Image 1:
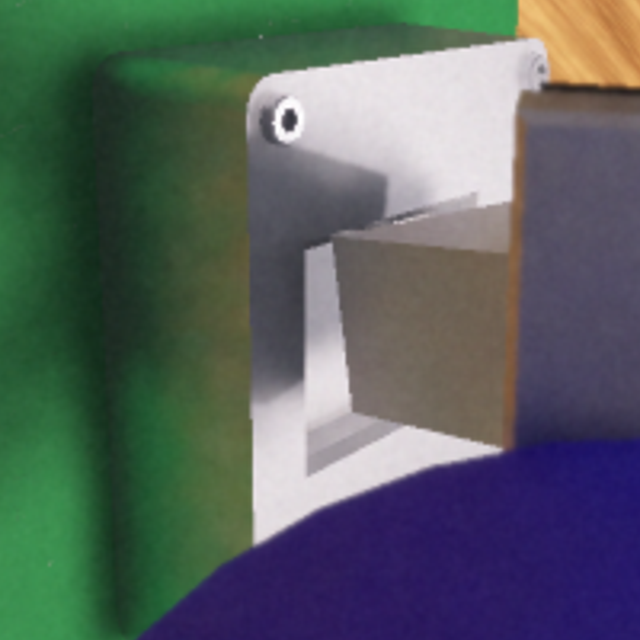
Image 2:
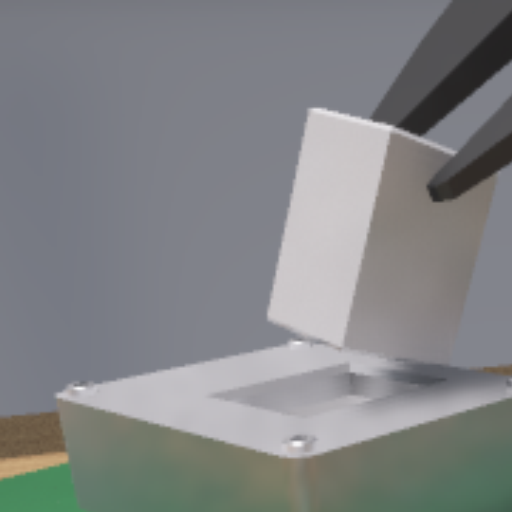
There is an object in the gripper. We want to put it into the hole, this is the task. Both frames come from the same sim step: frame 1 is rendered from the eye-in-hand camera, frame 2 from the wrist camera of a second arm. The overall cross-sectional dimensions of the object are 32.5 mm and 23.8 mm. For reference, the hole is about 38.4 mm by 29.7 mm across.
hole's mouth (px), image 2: (328, 387)
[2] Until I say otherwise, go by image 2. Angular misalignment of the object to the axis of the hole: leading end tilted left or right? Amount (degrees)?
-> left, 18 deg
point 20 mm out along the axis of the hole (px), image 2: (319, 293)
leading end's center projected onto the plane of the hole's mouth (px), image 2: (362, 387)
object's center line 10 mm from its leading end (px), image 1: (480, 307)
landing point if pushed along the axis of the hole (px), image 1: (380, 289)
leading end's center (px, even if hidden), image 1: (433, 300)
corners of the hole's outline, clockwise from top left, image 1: (313, 253), (471, 204), (465, 383), (314, 461)
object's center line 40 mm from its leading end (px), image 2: (404, 151)
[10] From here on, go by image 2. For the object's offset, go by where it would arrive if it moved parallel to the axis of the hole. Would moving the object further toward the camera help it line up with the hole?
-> No
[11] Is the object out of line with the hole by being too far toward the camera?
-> Yes
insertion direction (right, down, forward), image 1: [-0.89, -0.19, 0.42]
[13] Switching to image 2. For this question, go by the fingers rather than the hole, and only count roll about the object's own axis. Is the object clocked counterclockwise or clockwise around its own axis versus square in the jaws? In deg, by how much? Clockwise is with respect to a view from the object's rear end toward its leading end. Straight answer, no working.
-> counterclockwise, 1 deg
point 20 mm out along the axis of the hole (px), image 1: (514, 352)
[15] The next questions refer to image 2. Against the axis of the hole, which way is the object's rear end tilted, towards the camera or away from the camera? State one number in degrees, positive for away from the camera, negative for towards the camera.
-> +4
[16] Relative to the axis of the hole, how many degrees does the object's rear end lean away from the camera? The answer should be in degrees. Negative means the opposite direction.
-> +4
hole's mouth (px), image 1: (397, 325)
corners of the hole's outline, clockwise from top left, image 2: (216, 395), (348, 364), (437, 380), (304, 415)
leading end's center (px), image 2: (359, 346)
